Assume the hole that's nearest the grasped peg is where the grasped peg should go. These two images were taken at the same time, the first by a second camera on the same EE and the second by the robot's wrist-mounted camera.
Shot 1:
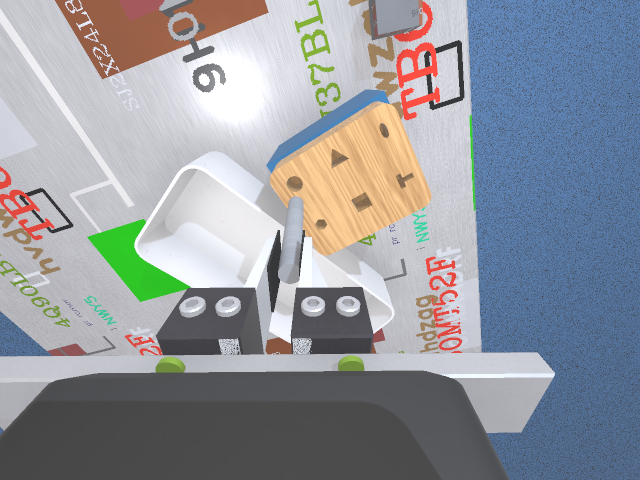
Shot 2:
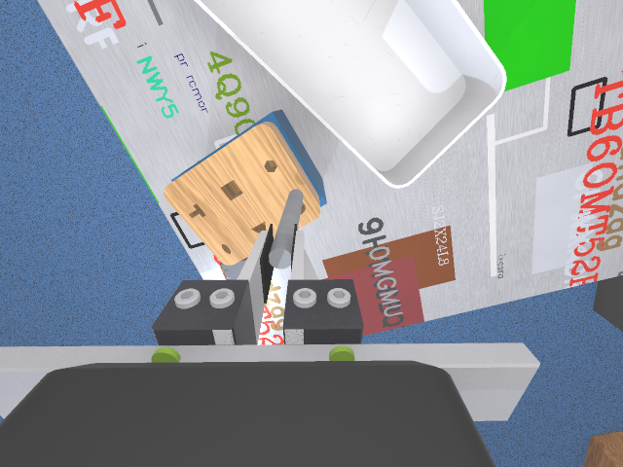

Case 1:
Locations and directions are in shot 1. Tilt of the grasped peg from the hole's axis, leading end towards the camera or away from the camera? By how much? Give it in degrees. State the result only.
1° away

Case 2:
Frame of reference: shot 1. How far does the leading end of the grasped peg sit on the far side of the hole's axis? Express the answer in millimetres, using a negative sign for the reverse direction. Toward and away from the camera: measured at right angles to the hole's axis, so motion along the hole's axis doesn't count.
10

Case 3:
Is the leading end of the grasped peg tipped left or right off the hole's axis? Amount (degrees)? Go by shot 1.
2° left
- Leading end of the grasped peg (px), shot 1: (296, 203)
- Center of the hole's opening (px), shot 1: (294, 184)
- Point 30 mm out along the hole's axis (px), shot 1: (290, 201)
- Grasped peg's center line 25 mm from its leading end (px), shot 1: (294, 220)
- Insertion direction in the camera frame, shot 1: [-0.01, -0.49, 0.87]
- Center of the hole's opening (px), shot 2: (298, 208)
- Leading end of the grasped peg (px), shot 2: (296, 196)
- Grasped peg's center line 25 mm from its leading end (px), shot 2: (292, 210)
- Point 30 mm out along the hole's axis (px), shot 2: (296, 226)
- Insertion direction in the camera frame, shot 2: [-0.02, -0.44, 0.90]
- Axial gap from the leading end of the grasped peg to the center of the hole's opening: 6 mm
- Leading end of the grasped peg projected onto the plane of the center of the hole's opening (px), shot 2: (296, 193)
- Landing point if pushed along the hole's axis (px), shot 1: (296, 199)
